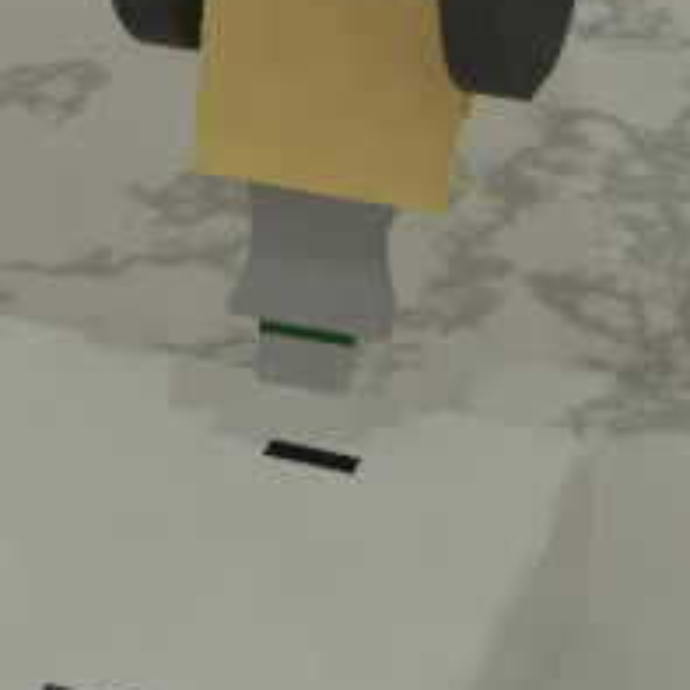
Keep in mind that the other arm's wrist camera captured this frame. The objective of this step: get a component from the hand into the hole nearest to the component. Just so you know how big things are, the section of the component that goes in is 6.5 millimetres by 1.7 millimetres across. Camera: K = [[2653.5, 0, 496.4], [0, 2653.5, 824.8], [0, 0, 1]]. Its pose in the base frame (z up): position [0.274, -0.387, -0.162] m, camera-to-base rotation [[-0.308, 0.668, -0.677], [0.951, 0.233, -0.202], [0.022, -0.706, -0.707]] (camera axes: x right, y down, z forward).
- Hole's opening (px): (312, 456)
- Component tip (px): (302, 383)
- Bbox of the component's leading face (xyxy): [259, 370, 346, 396]
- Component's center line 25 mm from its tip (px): (341, 43)
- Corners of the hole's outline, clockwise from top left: (272, 439), (361, 458), (352, 474), (262, 454)
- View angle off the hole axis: 53°
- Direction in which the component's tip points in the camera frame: [-0.15, 0.74, 0.66]
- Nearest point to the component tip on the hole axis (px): (309, 372)
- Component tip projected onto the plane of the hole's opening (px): (305, 467)
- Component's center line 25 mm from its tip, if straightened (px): (290, 50)
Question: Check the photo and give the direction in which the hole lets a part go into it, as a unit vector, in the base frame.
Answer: [0.00, 0.00, -1.00]
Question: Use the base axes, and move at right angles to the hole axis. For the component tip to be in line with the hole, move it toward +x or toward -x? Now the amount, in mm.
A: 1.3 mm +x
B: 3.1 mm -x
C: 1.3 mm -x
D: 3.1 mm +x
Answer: C
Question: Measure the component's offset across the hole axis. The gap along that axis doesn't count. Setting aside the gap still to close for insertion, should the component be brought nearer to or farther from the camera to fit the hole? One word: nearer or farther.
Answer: farther
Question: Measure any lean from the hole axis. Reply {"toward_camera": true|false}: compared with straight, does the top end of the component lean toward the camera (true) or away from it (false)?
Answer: {"toward_camera": false}
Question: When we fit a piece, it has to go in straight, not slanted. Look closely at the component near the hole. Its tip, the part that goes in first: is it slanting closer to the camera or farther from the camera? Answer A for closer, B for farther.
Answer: A
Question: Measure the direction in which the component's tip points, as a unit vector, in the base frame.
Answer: [0.09, -0.10, -0.99]
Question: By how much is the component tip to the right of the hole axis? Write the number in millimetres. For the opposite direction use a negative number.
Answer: -0.5
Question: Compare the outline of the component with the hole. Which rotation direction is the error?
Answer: Counterclockwise
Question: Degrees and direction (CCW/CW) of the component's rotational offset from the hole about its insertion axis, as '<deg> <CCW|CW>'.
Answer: 13 CCW
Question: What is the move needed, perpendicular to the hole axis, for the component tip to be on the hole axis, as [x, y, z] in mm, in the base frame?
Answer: [-1.3, 0.0, 0.0]
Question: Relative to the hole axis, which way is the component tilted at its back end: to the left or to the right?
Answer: Right
